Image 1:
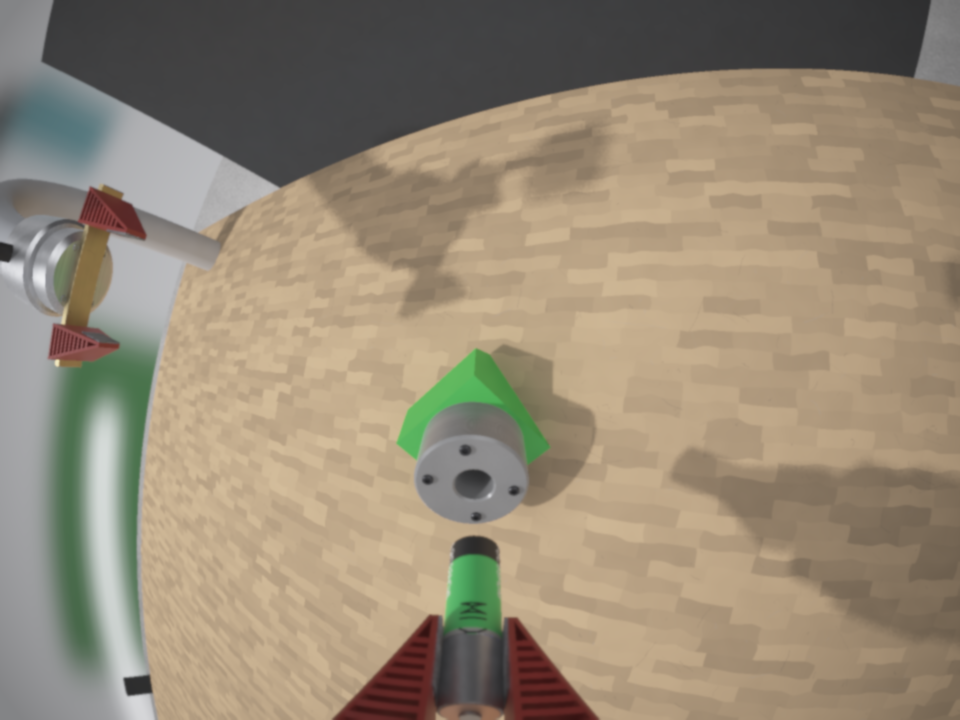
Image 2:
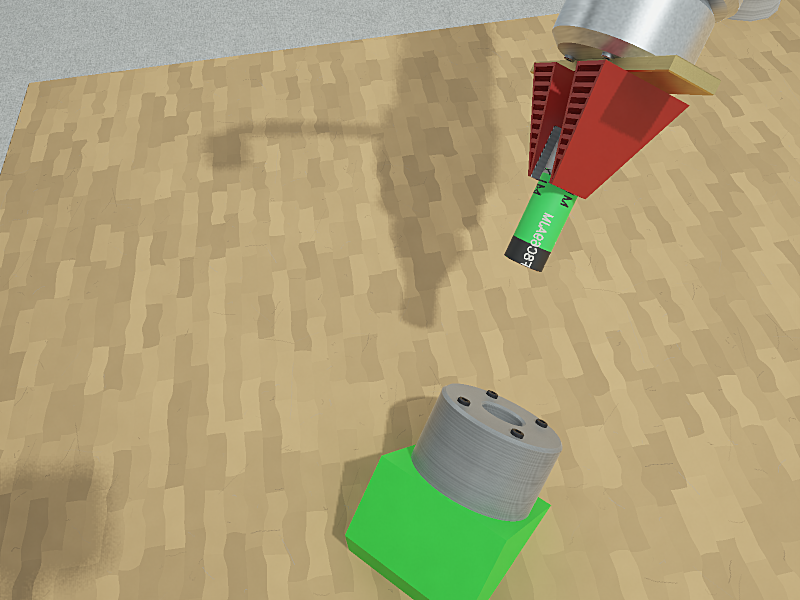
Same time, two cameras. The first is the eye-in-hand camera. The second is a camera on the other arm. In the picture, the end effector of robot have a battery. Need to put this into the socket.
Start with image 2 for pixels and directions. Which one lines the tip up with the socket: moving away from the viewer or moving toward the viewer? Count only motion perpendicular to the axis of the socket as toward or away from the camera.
Away
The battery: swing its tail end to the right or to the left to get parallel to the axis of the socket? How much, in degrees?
0 deg
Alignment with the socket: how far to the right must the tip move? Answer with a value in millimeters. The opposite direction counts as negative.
21.4
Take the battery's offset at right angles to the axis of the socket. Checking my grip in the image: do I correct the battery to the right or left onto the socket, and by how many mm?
Right, 21.4 mm
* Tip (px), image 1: (475, 551)
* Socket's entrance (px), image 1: (474, 486)
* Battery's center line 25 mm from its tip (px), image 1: (473, 604)
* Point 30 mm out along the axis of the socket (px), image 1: (472, 525)
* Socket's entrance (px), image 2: (503, 413)
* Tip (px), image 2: (522, 264)
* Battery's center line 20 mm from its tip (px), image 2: (542, 222)
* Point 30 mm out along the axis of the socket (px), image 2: (531, 356)
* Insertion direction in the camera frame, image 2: [-0.40, 0.90, 0.18]
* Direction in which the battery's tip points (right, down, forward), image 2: [-0.40, 0.90, 0.18]
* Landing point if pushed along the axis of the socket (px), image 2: (459, 397)
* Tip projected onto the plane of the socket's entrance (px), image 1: (478, 450)
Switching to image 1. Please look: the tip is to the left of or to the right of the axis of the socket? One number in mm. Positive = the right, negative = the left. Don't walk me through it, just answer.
1.6
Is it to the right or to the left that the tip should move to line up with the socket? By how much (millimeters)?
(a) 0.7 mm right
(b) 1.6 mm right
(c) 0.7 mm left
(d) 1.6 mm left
d
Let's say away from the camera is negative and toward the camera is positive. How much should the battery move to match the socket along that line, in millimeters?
-23.4 mm
